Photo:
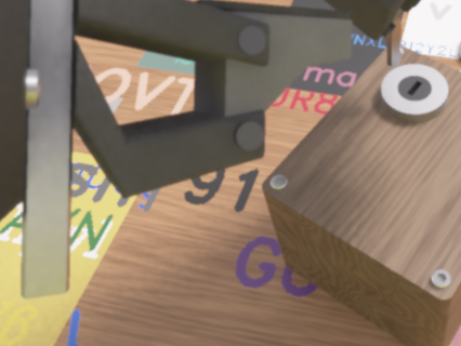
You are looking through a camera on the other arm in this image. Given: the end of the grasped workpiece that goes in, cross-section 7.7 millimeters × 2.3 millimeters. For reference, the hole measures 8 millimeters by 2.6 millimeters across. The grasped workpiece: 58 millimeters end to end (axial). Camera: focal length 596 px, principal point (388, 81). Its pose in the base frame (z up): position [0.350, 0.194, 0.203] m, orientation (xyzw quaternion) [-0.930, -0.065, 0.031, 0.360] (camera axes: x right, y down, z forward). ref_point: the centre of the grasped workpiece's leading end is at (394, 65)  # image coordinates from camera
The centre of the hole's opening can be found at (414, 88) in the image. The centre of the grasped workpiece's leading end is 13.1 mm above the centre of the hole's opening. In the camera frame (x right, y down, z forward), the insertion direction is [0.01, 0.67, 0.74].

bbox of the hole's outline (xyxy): [406, 80, 422, 95]
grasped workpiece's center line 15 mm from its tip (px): (394, 36)
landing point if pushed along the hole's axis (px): (394, 87)
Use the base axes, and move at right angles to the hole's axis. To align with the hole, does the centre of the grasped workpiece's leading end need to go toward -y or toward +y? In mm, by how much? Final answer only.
1 mm +y
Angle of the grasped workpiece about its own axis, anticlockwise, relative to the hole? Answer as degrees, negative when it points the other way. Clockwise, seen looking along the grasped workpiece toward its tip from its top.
0
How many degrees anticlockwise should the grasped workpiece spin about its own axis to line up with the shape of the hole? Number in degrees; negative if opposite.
0
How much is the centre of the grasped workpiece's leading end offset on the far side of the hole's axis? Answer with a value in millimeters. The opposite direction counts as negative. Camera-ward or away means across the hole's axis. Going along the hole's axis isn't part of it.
0
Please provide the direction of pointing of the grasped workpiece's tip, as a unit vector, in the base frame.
[0.00, 0.00, -1.00]
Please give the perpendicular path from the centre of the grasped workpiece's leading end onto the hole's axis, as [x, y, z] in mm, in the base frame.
[7.8, 0.9, 0.0]
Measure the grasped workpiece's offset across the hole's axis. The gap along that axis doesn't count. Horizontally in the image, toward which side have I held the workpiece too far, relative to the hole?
The left.
